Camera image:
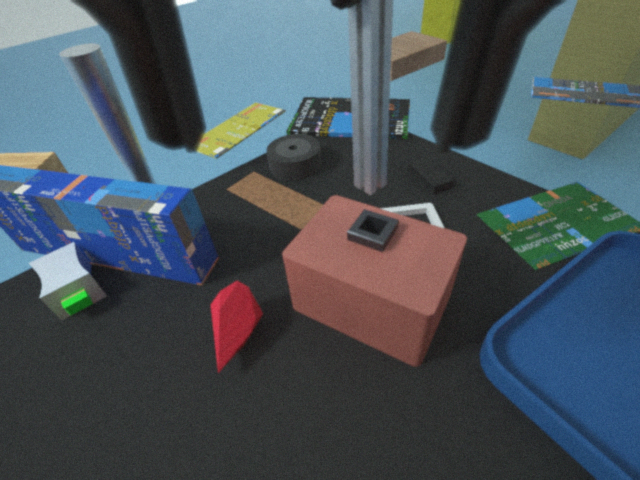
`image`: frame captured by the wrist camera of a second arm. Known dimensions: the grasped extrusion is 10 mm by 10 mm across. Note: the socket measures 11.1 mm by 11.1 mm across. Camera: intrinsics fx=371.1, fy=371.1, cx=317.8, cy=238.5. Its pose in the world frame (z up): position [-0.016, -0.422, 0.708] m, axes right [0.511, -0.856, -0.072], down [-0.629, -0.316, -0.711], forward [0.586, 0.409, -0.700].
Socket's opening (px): (373, 225)
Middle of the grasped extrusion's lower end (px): (370, 185)
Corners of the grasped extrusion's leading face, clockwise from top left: (354, 185), (369, 176), (386, 184), (370, 195)
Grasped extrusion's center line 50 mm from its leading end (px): (370, 69)
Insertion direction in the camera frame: [0.07, 0.71, 0.70]
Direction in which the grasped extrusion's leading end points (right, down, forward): [0.10, 0.71, 0.70]
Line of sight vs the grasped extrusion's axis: 53°
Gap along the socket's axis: 23 mm
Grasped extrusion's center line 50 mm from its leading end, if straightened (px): (374, 69)
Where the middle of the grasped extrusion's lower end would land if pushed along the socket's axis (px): (369, 223)
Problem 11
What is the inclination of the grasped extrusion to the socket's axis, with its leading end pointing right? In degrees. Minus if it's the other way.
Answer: 1
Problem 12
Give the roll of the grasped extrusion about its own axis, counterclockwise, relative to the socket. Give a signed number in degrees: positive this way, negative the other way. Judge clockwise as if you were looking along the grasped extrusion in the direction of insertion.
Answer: -18
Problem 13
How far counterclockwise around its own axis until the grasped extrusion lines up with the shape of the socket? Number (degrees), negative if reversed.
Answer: 18
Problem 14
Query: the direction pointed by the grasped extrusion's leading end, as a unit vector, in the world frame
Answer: [0.01, -0.02, -1.00]
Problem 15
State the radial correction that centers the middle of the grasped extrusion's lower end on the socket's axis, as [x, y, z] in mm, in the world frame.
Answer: [-0.1, -2.3, 0.0]
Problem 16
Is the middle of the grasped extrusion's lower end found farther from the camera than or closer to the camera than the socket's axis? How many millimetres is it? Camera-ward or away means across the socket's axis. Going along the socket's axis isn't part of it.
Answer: Farther, 1 mm
